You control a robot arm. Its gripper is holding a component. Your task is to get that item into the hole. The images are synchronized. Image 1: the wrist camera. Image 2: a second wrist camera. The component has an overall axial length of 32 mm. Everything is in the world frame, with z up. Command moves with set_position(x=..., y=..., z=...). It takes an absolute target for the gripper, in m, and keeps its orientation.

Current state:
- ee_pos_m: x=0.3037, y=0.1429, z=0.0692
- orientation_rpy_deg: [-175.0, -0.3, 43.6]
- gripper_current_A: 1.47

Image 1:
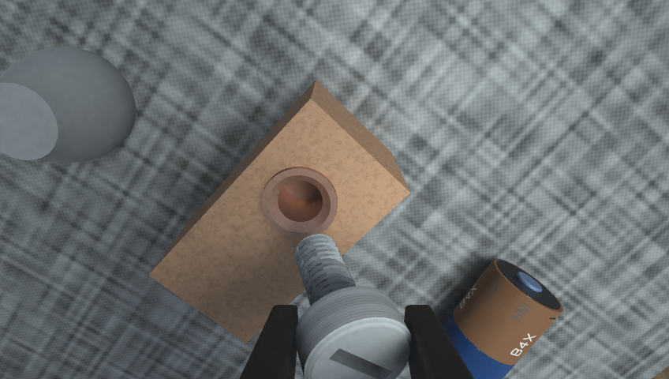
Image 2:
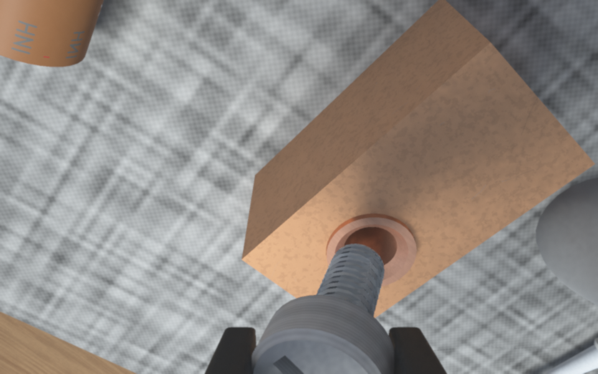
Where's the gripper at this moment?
x=0.3037, y=0.1429, z=0.0692

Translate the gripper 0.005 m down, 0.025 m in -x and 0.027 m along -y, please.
set_position(x=0.2787, y=0.1159, z=0.0642)
